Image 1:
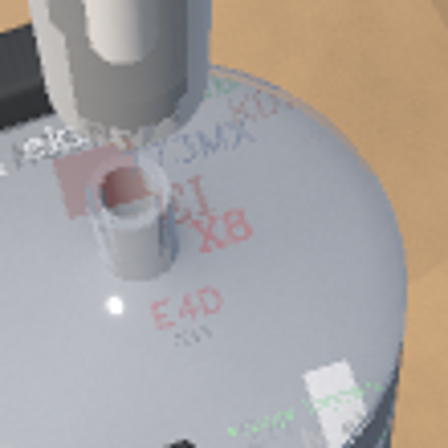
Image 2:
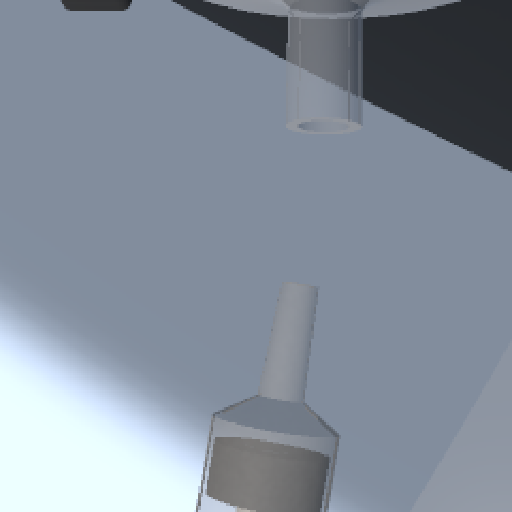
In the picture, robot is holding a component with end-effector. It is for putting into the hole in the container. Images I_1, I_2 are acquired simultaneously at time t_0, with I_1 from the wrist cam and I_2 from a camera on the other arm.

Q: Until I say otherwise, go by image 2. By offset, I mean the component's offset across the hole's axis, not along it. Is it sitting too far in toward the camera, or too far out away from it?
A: Too far out away from it

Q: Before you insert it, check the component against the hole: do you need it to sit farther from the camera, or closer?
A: Closer
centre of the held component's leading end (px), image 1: (132, 129)

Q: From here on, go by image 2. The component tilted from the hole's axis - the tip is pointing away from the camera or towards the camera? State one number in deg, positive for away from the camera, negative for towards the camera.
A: -1.4

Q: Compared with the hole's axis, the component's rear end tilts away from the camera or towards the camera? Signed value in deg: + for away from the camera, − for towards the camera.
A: 1.4
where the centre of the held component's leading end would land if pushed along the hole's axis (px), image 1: (147, 208)
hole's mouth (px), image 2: (323, 126)
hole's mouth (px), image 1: (127, 191)

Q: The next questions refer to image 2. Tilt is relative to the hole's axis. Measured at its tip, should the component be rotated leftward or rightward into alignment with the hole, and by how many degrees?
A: Leftward, 8.9°

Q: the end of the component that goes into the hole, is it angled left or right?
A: right
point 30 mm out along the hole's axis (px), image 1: (96, 45)
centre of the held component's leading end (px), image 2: (300, 284)
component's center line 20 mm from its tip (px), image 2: (269, 463)
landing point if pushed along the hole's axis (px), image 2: (302, 129)
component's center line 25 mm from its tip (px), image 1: (123, 28)
